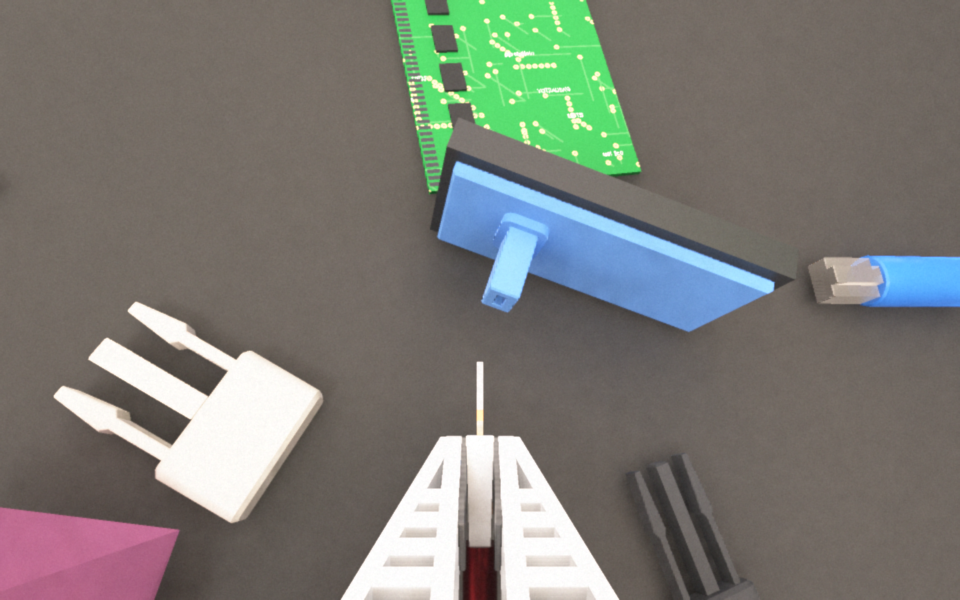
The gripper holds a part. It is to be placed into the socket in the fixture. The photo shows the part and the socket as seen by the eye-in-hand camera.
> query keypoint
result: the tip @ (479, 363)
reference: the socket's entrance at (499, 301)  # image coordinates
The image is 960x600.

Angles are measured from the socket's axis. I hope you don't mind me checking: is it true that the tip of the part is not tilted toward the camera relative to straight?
No
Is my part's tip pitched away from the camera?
No.
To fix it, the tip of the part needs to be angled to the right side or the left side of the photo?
It needs to be angled to the right side.
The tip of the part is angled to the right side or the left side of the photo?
It is angled to the left side.
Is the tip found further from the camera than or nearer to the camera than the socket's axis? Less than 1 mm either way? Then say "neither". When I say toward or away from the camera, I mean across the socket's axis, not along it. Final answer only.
nearer
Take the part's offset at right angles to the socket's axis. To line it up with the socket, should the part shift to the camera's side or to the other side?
the other side
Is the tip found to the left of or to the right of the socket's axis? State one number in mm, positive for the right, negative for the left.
+0.2
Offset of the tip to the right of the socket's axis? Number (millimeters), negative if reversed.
+0.2
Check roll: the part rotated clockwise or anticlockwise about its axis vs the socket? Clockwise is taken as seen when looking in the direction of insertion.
anticlockwise
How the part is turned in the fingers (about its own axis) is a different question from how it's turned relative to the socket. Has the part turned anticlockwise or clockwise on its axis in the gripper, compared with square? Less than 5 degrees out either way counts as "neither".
neither
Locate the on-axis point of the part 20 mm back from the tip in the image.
(479, 465)
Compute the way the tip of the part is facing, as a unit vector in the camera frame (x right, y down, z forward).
[0.00, -0.97, 0.23]
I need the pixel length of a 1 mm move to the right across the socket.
4.6
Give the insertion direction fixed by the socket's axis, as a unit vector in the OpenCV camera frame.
[0.30, -0.89, 0.35]
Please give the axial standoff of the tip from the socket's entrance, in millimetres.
15.1
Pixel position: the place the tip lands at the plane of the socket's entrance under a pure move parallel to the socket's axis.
(501, 298)
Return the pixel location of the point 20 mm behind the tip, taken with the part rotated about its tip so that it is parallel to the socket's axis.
(448, 459)
